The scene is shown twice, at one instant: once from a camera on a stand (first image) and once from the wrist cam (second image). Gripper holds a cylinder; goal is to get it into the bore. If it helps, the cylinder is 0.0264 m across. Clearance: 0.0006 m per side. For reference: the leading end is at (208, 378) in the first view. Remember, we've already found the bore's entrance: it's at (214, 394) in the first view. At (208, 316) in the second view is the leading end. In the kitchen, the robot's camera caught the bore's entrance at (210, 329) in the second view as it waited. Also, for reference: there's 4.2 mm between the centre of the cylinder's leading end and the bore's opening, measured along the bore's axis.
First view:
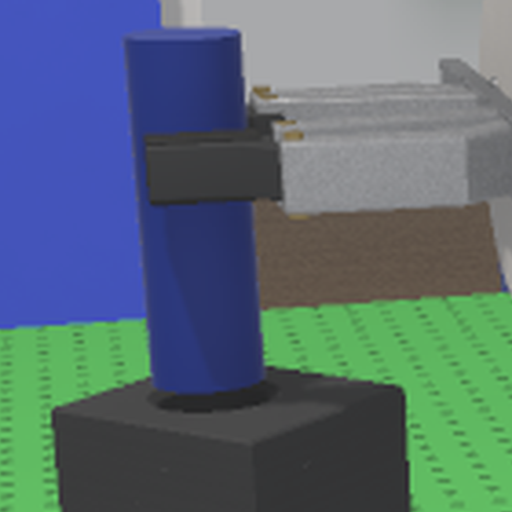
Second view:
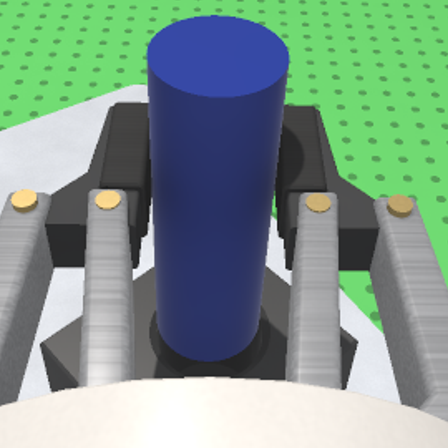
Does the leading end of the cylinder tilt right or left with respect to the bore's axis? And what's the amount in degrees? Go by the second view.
left, 1°
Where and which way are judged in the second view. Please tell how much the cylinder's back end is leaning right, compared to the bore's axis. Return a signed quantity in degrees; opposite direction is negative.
+1
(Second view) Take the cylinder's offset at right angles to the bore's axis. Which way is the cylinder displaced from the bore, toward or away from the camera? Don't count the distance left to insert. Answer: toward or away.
away
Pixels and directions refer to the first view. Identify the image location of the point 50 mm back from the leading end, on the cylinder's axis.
(192, 170)
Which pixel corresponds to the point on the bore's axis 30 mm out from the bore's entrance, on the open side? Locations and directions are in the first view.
(204, 272)
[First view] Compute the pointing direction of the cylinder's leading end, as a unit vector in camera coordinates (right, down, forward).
[0.01, 0.96, 0.27]
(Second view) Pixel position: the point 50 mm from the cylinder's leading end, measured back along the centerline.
(213, 177)
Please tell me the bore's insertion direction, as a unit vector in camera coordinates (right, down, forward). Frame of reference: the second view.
[-0.04, 0.74, 0.67]
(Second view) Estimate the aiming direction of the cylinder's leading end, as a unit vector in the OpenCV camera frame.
[-0.04, 0.74, 0.67]
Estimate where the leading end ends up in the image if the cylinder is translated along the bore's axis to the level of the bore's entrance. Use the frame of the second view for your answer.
(207, 326)
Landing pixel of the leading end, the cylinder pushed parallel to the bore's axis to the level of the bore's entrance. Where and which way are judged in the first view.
(210, 395)
